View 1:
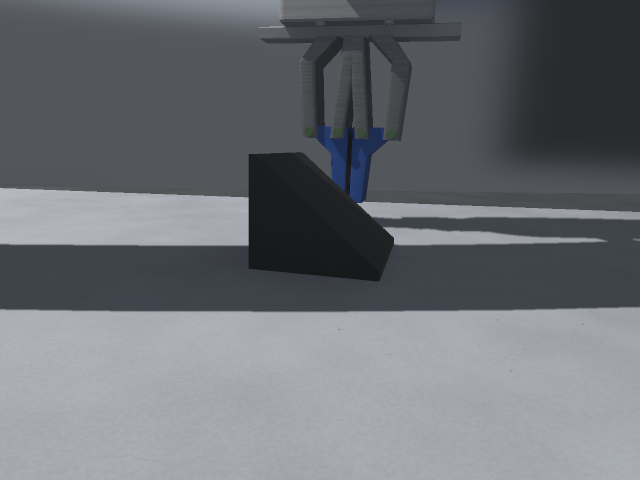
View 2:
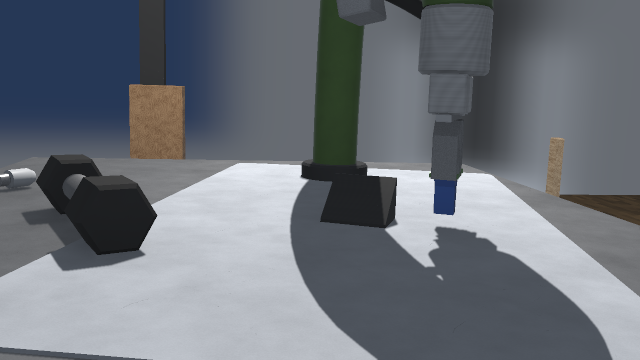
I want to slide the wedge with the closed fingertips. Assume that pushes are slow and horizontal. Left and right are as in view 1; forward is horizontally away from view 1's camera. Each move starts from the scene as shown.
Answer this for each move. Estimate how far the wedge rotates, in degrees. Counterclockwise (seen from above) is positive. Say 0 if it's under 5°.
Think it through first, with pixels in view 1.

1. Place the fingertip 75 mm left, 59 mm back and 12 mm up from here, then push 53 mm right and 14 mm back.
Center of mass: (315, 220)
Path: (179, 182) to (305, 189)
The line of the push goes through the center of mass.
That leaves almost no lever to turn it.
Answer: 0

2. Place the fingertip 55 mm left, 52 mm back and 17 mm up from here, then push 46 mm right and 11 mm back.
Center of mass: (315, 220)
Path: (231, 171) to (337, 176)
Looking along the push, its line passes 13 mm left of the center of mass.
Pushing on the left turns it clockwise.
Answer: -39

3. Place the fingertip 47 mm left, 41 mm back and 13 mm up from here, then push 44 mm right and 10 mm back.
Center of mass: (315, 220)
Path: (253, 178) to (351, 183)
Looking along the push, its line passes 26 mm left of the center of mass.
Pushing on the left turns it clockwise.
Answer: -52
